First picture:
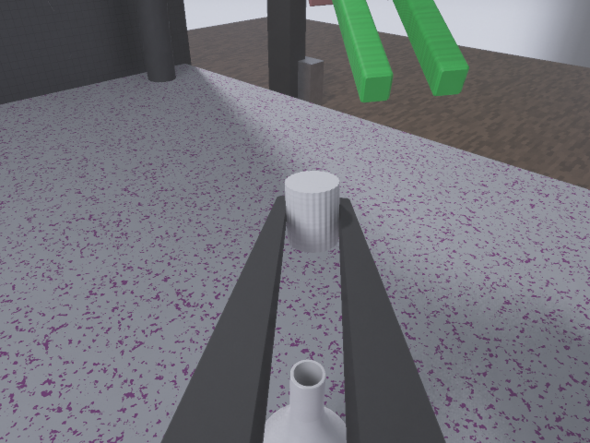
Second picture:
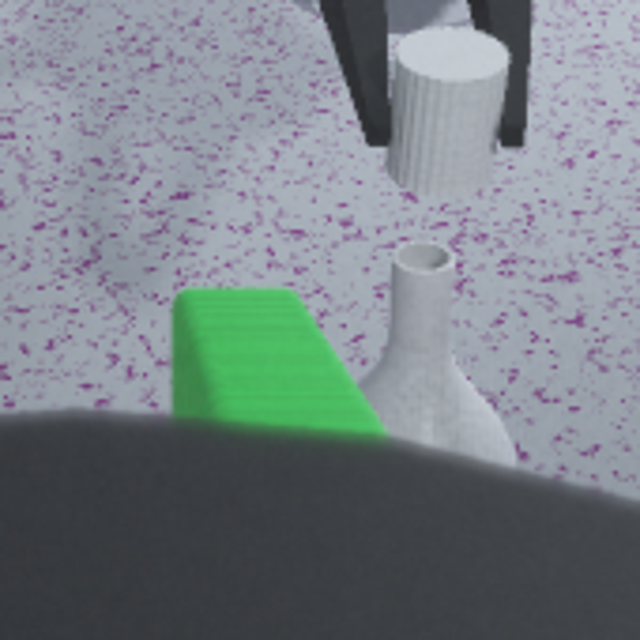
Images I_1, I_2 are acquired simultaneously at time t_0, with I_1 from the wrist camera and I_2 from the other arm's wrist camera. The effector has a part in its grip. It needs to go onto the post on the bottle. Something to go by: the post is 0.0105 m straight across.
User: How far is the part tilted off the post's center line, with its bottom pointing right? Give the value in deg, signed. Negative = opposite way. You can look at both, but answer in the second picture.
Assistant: -3

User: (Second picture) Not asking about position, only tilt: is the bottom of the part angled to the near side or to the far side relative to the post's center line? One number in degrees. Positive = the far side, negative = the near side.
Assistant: 4

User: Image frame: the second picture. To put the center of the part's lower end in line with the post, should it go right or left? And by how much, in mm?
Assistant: 1.6 mm left

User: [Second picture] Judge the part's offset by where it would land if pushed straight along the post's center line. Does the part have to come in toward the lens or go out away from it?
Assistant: out

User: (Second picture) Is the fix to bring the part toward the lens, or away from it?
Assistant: Away from the lens, 25.1 mm.
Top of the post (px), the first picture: [308, 373]
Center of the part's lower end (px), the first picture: [313, 238]
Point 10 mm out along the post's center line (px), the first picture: [308, 350]
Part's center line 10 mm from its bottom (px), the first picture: [312, 209]
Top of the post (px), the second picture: [423, 256]
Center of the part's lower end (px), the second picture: [438, 168]
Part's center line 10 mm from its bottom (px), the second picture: [445, 109]
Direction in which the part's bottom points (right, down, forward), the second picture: [0.03, 0.81, 0.59]
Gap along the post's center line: 30.4 mm
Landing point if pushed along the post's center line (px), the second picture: [429, 341]
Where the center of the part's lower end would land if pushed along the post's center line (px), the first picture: [310, 311]
